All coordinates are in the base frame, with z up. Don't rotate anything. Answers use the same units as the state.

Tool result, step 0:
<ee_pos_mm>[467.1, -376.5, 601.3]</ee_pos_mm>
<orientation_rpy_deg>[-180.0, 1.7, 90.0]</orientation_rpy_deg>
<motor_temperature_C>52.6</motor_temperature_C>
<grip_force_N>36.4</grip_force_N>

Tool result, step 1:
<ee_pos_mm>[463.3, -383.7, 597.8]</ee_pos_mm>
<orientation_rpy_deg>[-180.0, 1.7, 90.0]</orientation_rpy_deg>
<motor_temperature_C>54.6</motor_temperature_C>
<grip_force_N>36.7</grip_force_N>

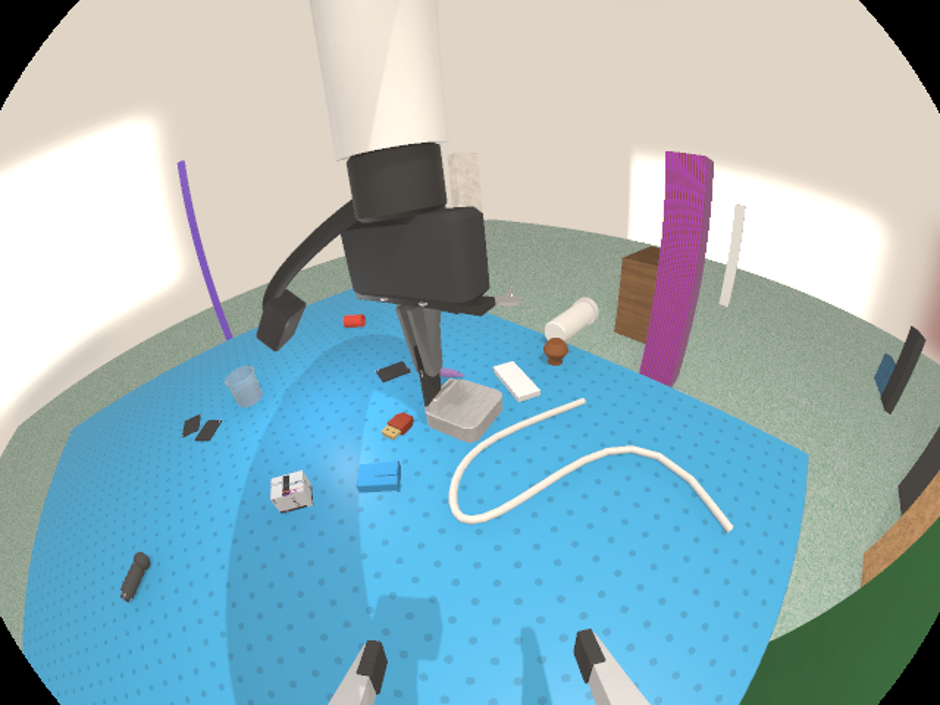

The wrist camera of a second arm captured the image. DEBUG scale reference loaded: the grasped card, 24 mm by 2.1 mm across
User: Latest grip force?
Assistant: 36.7 N
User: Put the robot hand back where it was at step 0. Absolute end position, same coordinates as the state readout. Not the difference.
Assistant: [467.1, -376.5, 601.3]
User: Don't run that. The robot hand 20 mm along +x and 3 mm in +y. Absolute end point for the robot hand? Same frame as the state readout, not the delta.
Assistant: [483.3, -380.7, 597.8]
